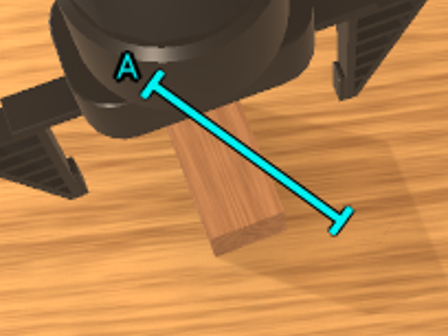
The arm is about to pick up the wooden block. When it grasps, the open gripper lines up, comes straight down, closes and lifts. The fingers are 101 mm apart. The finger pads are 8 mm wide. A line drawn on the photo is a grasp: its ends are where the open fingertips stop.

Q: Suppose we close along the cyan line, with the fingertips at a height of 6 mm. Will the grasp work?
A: No.
